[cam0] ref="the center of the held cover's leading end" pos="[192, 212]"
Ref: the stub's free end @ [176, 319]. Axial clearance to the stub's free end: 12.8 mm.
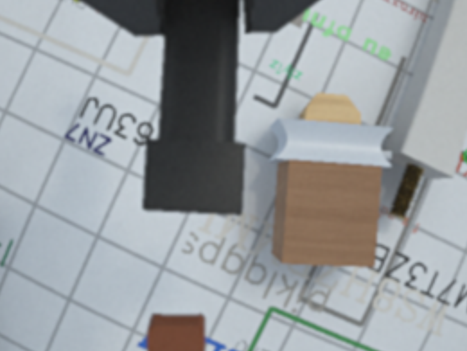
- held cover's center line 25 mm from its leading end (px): [202, 31]
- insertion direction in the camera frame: [0.00, 0.99, 0.12]
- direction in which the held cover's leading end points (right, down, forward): [-0.05, 1.00, -0.08]
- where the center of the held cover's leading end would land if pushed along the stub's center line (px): [193, 303]

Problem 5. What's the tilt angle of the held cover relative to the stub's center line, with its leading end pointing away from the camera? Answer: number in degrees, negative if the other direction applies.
-11

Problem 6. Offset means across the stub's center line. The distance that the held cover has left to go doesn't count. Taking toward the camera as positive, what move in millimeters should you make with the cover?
5.8 mm

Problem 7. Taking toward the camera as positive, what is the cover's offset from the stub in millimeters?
-5.8 mm

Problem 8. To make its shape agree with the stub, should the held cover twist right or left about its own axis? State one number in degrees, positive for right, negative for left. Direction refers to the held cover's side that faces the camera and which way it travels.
0

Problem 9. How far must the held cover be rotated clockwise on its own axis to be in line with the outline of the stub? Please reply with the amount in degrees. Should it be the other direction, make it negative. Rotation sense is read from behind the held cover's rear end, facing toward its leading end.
0

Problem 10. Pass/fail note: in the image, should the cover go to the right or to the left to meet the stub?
To the left

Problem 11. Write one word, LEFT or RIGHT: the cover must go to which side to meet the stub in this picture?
LEFT
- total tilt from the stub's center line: 12 degrees
